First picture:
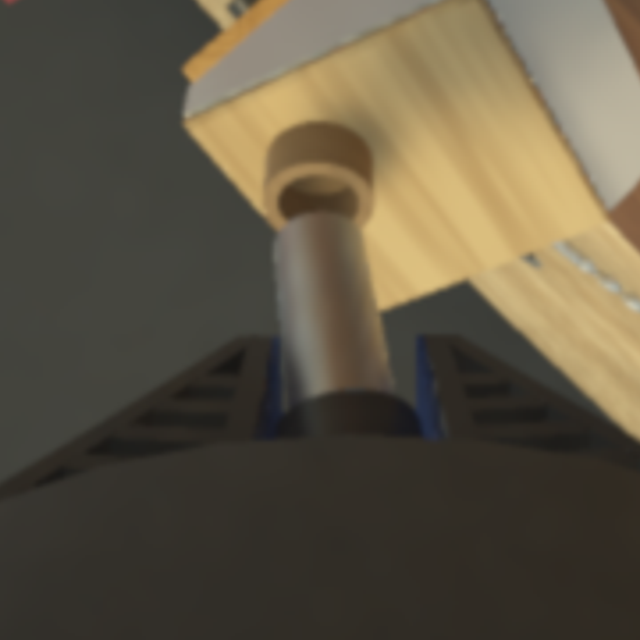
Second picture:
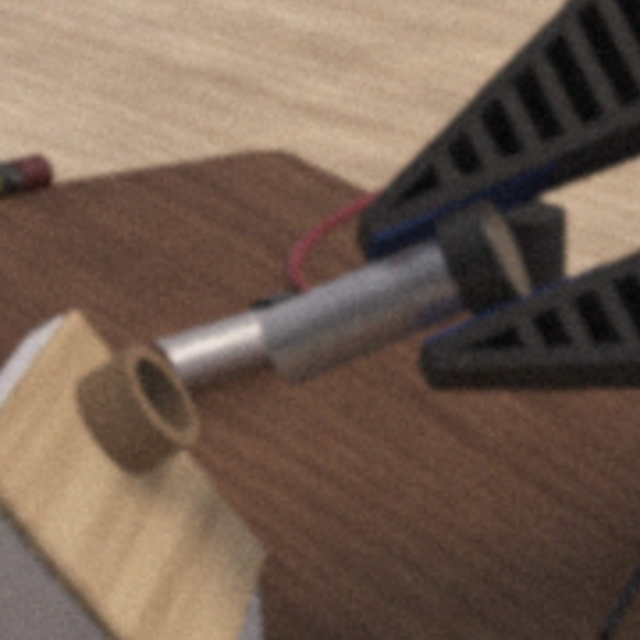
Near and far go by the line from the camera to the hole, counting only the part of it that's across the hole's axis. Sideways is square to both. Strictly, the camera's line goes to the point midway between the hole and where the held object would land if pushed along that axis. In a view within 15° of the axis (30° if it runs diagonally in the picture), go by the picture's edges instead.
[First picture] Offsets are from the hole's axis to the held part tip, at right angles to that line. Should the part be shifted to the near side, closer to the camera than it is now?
No

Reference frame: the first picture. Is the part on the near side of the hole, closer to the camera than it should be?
Yes

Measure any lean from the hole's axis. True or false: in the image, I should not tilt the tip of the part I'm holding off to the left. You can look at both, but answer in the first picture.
True

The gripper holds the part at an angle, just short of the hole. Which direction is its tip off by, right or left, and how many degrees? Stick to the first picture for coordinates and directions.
Left, 6 degrees

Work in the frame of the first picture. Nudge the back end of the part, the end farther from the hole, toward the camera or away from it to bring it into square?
Away from it

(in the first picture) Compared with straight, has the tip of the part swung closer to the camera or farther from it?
farther
